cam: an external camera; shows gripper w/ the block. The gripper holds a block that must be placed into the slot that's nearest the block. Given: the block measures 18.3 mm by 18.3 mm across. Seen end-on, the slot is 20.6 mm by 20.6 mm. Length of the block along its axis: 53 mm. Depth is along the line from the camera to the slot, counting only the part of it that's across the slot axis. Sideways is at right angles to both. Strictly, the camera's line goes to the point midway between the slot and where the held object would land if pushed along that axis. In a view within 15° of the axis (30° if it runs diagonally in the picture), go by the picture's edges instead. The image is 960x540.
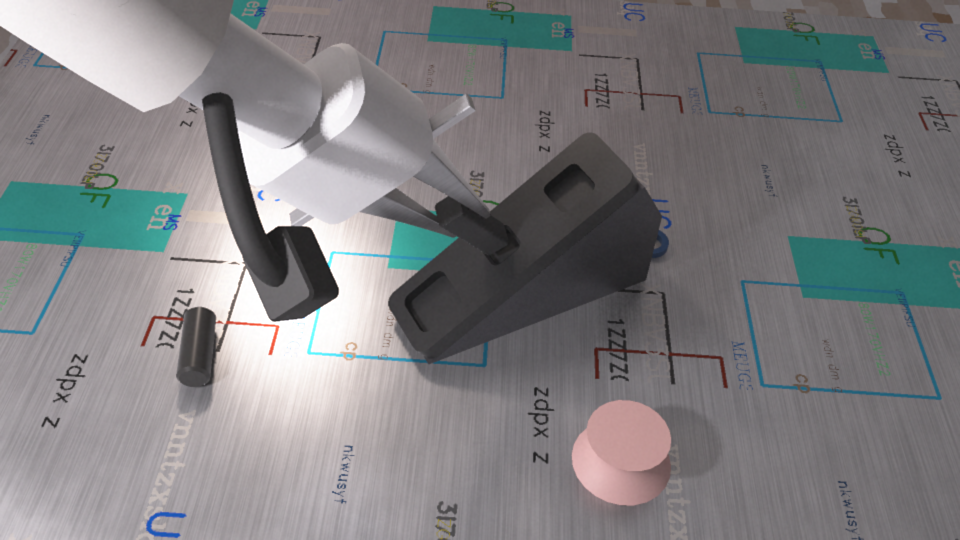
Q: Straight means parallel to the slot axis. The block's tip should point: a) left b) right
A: a
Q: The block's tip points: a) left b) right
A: b
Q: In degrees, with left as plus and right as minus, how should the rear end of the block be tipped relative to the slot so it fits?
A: -9°
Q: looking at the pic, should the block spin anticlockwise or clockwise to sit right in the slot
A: anticlockwise
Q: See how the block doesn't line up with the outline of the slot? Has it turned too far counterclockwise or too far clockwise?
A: clockwise
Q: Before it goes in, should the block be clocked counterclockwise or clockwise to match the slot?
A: counterclockwise
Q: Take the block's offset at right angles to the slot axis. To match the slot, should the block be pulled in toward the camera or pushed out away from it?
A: Pulled in
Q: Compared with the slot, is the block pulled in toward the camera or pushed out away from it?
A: Pushed out
